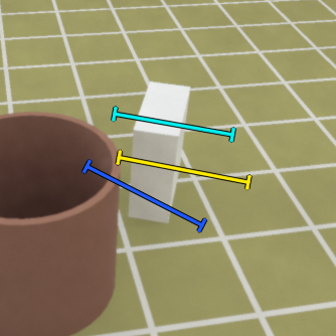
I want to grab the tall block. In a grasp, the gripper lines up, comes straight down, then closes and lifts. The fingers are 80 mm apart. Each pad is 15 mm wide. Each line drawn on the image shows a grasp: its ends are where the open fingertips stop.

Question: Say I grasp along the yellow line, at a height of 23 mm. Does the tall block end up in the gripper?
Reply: Yes
